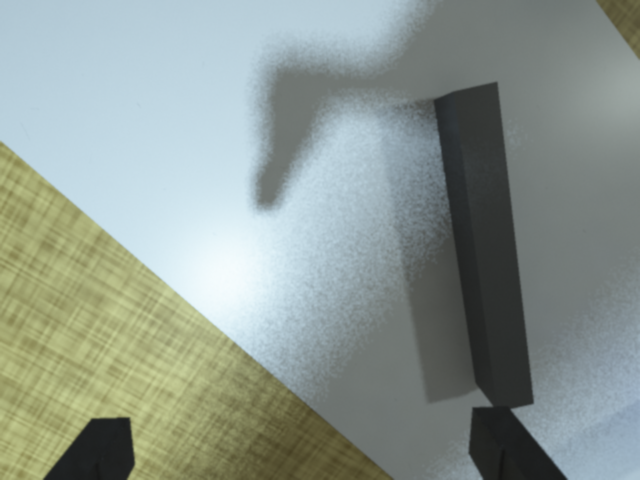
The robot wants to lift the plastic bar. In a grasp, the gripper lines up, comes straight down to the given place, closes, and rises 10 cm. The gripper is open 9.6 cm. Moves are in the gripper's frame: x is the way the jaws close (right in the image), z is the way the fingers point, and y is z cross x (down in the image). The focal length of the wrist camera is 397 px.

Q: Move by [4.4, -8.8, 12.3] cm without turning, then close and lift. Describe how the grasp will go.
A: A finger hits the plastic bar on the way in.
